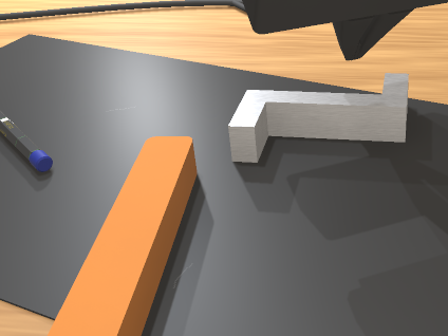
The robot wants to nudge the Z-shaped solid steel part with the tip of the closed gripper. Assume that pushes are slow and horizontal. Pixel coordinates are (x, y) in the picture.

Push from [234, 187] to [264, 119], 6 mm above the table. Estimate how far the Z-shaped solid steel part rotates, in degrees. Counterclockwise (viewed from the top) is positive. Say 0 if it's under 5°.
-30
